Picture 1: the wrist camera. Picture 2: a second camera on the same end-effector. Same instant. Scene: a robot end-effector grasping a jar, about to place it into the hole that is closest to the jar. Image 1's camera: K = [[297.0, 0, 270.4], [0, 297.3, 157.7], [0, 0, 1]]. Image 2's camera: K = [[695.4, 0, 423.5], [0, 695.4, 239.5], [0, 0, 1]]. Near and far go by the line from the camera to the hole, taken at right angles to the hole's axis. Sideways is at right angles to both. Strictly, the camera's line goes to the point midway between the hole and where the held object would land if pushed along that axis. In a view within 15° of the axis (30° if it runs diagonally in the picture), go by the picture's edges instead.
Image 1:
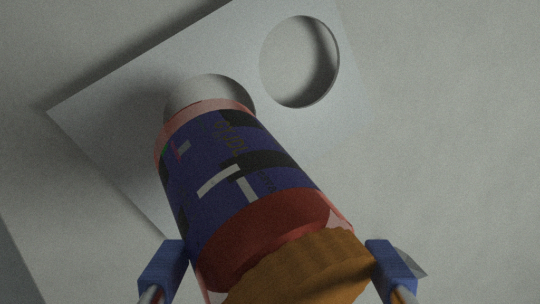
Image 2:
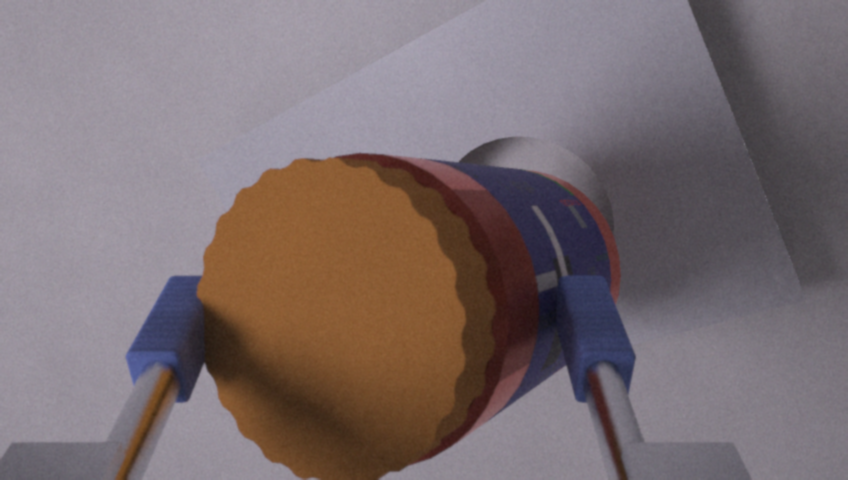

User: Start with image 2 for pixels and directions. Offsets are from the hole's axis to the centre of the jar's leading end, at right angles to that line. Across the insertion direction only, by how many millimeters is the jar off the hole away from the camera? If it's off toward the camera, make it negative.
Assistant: -6 mm

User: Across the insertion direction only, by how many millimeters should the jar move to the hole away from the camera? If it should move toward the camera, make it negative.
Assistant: +6 mm

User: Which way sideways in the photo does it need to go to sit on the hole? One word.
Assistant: left

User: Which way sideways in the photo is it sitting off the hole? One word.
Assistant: right

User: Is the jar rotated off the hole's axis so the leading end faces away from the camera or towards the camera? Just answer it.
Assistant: away

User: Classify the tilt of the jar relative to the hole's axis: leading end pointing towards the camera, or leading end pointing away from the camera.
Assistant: away

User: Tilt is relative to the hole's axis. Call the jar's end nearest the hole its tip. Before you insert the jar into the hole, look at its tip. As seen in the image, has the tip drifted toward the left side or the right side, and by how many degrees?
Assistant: The right side, 15.9 degrees

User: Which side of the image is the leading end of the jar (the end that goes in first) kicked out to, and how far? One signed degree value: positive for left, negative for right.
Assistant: -15.9°
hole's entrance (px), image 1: (212, 121)
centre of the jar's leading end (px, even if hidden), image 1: (209, 145)
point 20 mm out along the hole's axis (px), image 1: (217, 128)
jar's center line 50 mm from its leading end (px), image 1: (246, 207)
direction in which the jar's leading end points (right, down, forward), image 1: [-0.47, -0.59, 0.66]
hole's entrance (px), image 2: (522, 223)
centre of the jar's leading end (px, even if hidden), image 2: (520, 270)
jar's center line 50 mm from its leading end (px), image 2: (447, 289)
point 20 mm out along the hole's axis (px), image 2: (509, 245)
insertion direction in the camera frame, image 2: [0.34, -0.38, 0.86]
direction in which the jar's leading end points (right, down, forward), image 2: [0.47, -0.05, 0.88]
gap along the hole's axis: 43 mm
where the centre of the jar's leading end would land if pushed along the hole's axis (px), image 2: (547, 219)
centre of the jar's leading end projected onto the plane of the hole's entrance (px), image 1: (199, 126)
